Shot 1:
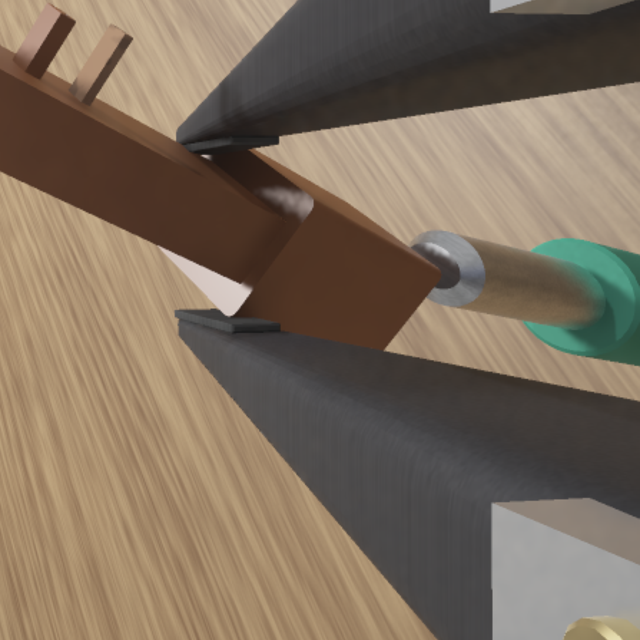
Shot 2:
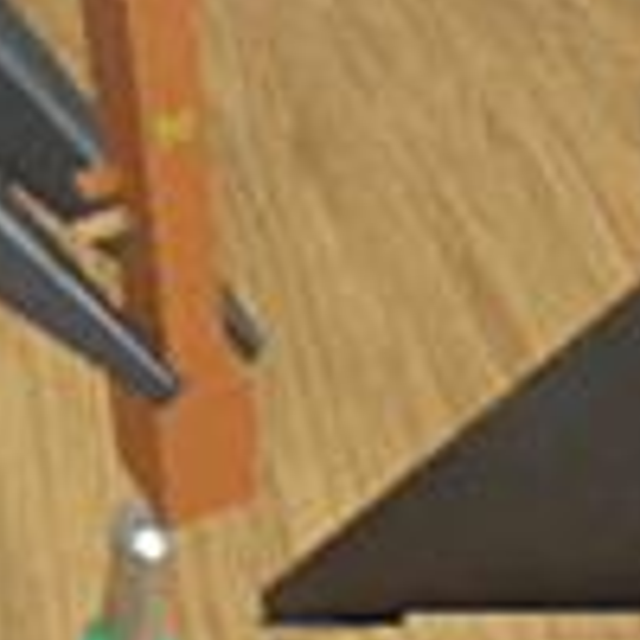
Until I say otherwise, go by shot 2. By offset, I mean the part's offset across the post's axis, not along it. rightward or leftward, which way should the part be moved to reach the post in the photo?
leftward
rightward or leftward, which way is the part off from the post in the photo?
rightward
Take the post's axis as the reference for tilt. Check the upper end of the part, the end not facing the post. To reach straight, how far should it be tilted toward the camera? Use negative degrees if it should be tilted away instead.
-7°
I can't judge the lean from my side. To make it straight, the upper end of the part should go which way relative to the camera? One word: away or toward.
away
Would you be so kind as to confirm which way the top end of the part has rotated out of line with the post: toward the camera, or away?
Toward
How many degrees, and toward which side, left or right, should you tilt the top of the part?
9 degrees, right
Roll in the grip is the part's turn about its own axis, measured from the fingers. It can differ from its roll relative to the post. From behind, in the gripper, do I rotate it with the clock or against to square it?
against
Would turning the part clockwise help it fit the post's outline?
No.
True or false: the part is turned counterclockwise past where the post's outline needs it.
False
